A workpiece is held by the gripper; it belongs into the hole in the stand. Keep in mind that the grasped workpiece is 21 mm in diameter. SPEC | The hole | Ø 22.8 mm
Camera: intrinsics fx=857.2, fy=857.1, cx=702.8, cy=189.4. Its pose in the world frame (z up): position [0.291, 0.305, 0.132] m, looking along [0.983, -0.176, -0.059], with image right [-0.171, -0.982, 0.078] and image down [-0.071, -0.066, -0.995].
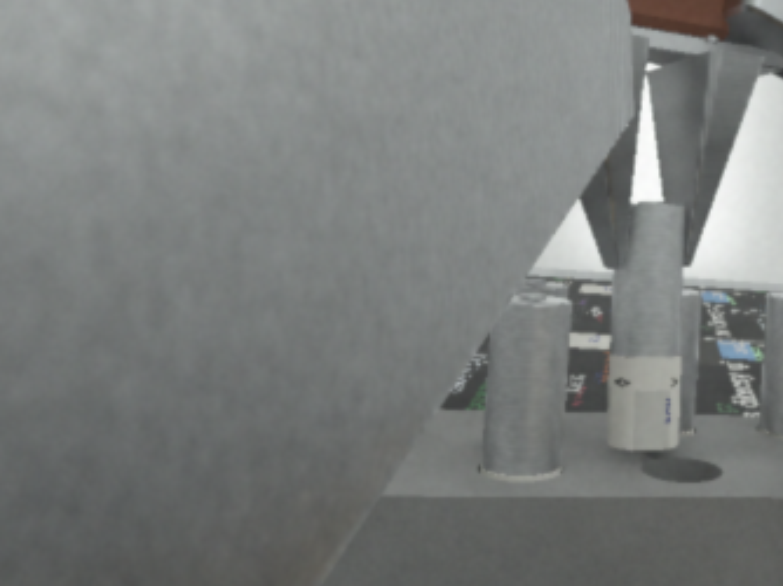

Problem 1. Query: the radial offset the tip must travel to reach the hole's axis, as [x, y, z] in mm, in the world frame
[-16.0, -9.3, 1.4]

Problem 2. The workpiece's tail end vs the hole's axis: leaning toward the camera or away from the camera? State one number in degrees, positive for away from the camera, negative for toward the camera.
3

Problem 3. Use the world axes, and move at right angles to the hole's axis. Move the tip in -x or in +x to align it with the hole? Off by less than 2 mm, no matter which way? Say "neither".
-x

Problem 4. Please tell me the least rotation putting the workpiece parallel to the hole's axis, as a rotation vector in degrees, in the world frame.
[1, -4, 0]

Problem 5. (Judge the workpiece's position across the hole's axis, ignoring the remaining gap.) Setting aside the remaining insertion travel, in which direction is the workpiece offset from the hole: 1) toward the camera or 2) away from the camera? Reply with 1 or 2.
2

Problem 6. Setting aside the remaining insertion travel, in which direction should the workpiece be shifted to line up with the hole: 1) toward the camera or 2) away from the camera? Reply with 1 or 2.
1

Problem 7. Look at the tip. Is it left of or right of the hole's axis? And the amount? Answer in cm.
left, 1.2 cm

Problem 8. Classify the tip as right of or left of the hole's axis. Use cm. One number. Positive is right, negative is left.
-1.2

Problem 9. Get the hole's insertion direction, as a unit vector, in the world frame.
[-0.09, 0.00, -1.00]

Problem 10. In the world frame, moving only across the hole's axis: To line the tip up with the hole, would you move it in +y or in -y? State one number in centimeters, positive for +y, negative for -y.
-0.9

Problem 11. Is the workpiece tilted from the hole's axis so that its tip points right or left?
right
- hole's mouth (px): (681, 469)
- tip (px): (642, 444)
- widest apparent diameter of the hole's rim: 82 px
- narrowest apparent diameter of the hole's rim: 25 px
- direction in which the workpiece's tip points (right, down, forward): [-0.03, 1.00, -0.09]
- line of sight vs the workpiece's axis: 78°
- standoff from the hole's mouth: 0.2 cm
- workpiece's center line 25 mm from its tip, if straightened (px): (648, 358)
